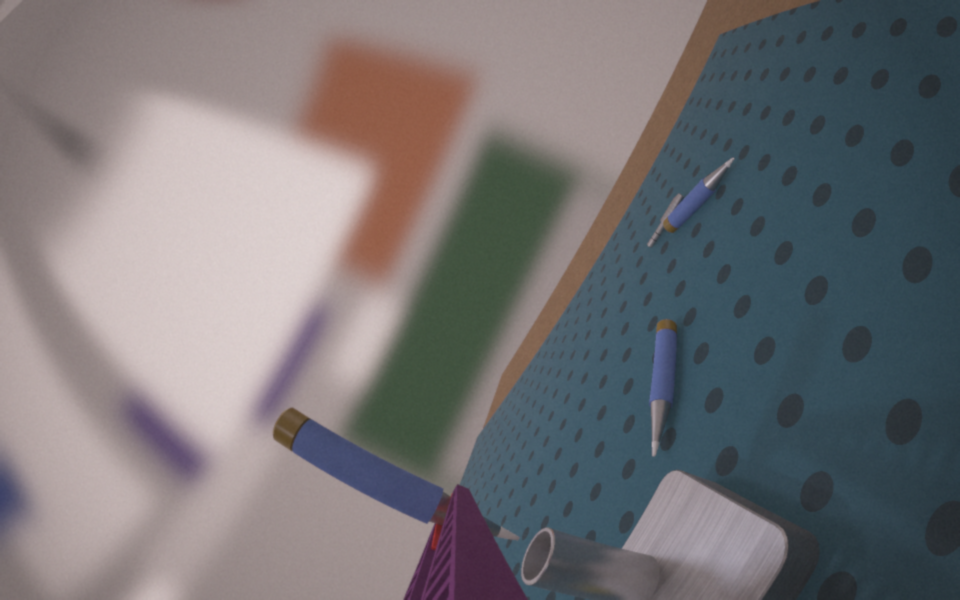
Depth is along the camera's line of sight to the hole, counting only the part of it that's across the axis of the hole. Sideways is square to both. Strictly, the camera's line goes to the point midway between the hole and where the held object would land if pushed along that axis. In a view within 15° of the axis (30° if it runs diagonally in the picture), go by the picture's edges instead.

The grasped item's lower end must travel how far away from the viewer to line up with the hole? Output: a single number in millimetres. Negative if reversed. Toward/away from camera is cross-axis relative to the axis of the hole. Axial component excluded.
-6
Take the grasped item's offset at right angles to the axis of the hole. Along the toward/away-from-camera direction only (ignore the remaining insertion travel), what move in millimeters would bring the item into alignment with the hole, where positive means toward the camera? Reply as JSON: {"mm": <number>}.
{"mm": 6}
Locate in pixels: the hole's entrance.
[536, 555]
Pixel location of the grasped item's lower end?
[518, 538]
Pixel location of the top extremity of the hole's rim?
[546, 531]
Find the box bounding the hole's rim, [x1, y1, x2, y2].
[523, 531, 551, 580]
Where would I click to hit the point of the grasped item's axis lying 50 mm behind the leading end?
[394, 487]
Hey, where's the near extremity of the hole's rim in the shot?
[547, 559]
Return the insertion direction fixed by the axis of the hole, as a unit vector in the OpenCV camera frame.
[0.90, 0.44, -0.02]
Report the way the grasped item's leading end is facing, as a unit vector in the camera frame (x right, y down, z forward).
[0.90, 0.44, -0.02]
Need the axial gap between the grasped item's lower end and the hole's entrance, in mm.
7 mm
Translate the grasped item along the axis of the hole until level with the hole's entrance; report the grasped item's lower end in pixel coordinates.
[534, 543]
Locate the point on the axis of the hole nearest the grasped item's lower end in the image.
[520, 550]
